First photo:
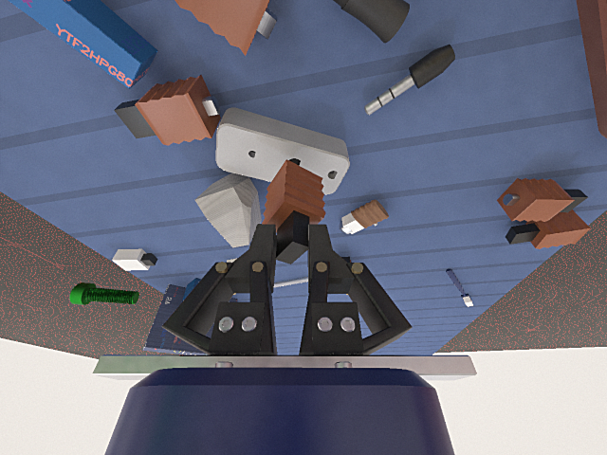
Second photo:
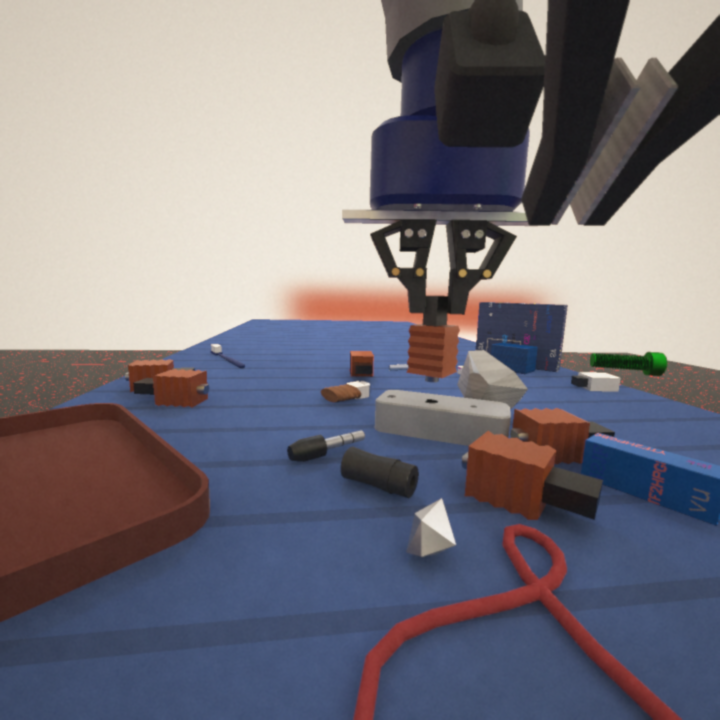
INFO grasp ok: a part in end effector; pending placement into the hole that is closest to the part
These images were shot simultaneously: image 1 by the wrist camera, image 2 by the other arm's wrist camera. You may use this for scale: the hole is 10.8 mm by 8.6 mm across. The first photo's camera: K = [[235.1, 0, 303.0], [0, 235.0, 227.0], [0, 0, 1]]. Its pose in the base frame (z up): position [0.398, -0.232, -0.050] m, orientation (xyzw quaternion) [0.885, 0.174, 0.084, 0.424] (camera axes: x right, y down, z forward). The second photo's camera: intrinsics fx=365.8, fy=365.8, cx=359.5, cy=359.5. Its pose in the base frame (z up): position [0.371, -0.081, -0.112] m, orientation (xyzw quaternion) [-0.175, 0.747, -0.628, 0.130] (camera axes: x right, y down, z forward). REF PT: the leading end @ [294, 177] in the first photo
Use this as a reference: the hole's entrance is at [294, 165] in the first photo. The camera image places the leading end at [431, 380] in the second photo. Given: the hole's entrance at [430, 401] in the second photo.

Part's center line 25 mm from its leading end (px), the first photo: [293, 205]
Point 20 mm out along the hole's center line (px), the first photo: [293, 184]
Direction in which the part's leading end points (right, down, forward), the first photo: [0.00, -0.78, 0.63]
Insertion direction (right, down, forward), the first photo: [0.00, -0.78, 0.63]
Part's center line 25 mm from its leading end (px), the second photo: [433, 344]
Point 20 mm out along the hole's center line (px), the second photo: [432, 373]
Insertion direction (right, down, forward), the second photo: [-0.03, 0.98, 0.18]
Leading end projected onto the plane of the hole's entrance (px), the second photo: [430, 401]
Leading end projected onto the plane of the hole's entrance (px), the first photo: [295, 163]
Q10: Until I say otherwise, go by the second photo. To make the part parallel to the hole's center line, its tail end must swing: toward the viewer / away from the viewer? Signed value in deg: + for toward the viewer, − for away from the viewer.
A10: 0.0
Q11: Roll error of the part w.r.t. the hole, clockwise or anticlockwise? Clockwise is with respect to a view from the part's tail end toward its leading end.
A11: Clockwise
